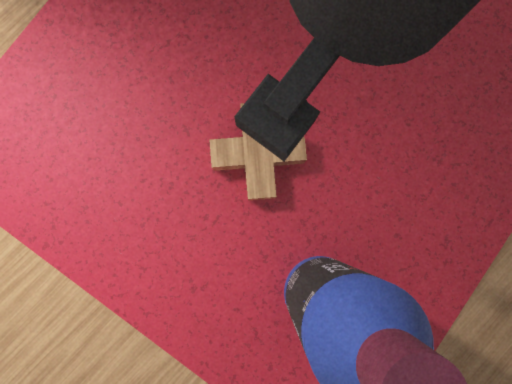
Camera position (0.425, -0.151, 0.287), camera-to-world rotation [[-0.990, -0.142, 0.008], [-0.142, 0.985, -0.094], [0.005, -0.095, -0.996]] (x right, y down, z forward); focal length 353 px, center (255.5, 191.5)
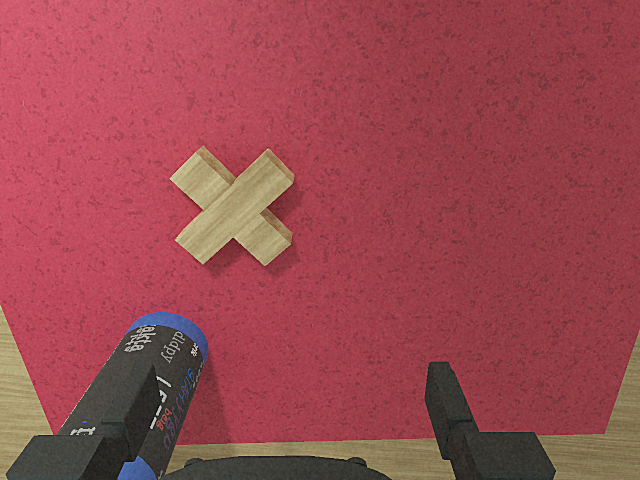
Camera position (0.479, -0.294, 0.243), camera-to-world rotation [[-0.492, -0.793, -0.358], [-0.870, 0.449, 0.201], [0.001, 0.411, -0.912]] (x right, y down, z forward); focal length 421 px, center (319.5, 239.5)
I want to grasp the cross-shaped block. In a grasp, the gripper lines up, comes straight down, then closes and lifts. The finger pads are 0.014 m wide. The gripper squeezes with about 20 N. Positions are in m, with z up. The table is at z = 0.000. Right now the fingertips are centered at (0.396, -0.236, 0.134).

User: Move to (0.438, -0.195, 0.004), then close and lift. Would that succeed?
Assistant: Yes.

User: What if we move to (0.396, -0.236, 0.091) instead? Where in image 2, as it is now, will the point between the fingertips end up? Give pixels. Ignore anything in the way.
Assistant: (298, 310)
